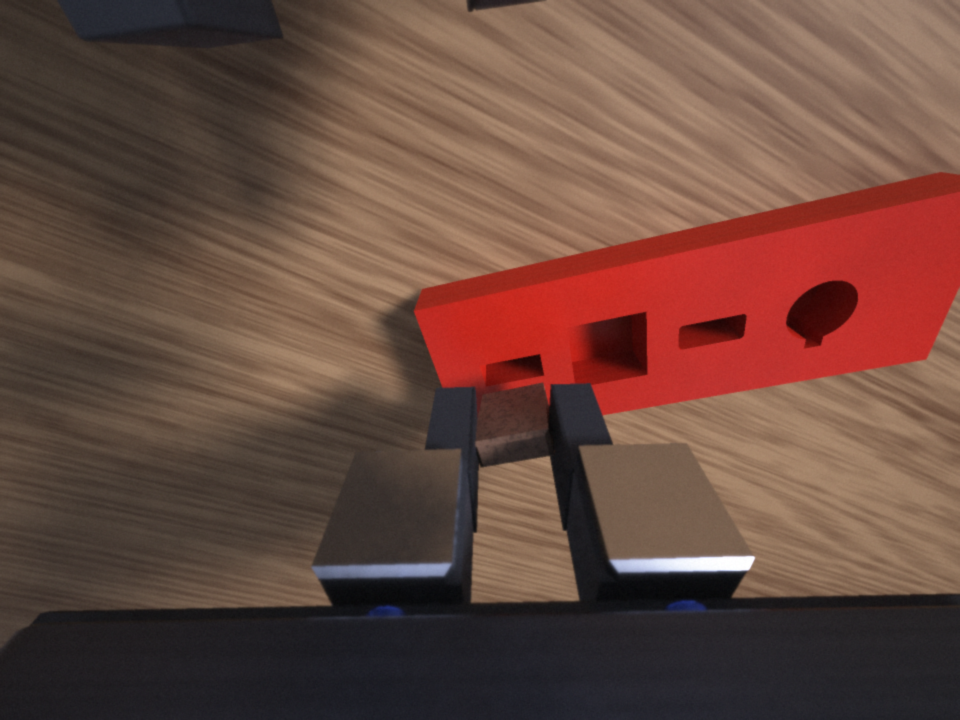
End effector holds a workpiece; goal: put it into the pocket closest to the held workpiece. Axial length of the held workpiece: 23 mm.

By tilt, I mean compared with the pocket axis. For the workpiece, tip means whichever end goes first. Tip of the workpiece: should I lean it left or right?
Left.

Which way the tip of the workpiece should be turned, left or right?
It should be turned to the left.

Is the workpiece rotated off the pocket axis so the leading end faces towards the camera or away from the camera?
away

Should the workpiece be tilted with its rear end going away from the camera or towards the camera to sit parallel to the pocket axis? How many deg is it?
12° away

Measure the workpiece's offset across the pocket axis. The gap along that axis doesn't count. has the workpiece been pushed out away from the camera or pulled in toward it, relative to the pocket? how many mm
pushed out away from the camera, 2.7 mm

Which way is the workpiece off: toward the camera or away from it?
Away from the camera, 2.7 mm.

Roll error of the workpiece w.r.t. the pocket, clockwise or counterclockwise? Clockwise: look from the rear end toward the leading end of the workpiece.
counterclockwise

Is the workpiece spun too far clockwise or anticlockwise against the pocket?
anticlockwise

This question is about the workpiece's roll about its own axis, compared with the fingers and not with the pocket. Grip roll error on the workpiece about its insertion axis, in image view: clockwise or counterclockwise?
counterclockwise

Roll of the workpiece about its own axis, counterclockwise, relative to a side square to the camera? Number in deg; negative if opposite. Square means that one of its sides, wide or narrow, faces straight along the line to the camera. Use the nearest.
16
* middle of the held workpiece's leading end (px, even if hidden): (515, 397)
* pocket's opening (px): (512, 370)
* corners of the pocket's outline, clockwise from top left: (479, 365), (540, 353), (544, 375), (485, 386)
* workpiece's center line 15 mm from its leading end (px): (514, 429)
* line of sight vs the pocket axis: 35°
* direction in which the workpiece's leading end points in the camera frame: [0.09, -0.37, 0.93]
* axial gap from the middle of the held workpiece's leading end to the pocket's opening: 8.5 mm
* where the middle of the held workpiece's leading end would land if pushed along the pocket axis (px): (513, 378)
